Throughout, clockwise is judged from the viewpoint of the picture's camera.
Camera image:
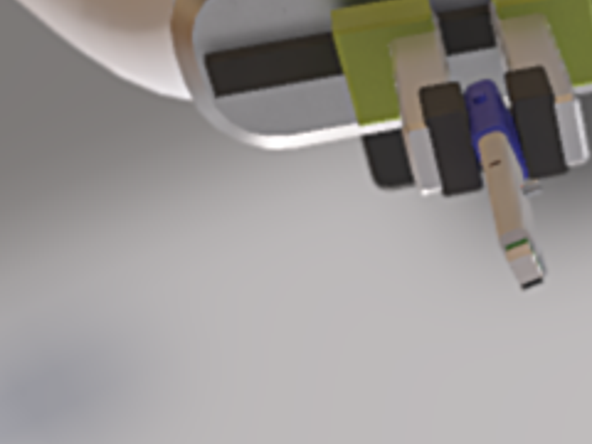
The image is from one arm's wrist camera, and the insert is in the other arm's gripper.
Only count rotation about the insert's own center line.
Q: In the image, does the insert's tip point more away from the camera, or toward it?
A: Toward

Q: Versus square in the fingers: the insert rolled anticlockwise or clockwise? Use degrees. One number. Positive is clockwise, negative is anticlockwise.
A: -12
